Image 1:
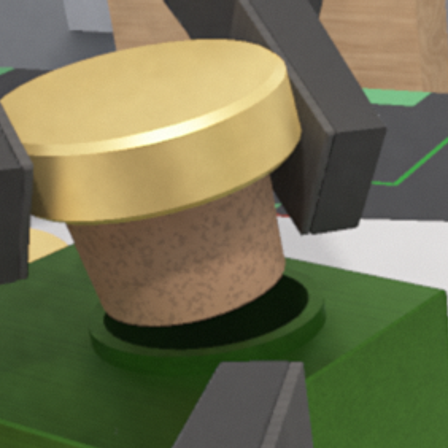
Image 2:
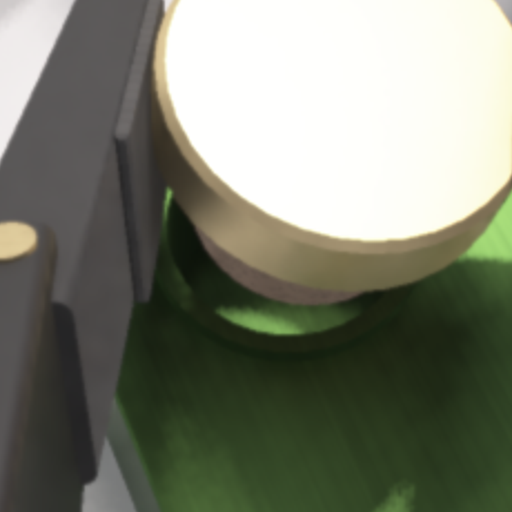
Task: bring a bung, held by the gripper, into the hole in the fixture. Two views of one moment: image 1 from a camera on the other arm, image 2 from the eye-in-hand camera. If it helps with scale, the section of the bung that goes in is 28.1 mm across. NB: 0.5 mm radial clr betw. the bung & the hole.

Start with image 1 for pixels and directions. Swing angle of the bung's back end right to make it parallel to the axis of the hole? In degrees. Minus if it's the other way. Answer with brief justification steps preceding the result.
Lower end at [194, 279]
20 mm back along its center line: [152, 146]
If it were straight, that would be at [170, 141]
The difference has a component of 18.0 px left
At about 7.71 px/mm, that's 18.0 / 7.71 = 2.3 mm
Its back end leans asin(2.3 / 20) = 7° that way, so its lower end points right
Final answer: +7
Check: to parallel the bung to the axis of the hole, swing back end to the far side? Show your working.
Lower end at [194, 279]
20 mm back along its center line: [152, 146]
If it were straight, that would be at [170, 141]
The difference has a component of 2.0 px to the near side
At about 2.14 px/mm, that's 2.0 / 2.14 = 0.9 mm
Its back end leans asin(0.9 / 20) = 3° that way, so its lower end points to the far side
Final answer: yes
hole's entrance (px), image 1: [207, 306]
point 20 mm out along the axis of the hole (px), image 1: [184, 172]
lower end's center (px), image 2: [302, 201]
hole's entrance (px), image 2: [289, 219]
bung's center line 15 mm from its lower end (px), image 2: [328, 136]
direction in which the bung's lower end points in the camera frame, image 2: [-0.23, 0.53, 0.82]
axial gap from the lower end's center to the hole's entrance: 4.6 mm
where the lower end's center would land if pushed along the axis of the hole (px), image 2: [300, 218]
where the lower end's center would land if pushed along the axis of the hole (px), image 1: [199, 308]
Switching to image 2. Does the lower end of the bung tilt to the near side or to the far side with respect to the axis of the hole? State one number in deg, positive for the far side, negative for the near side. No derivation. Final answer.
-1
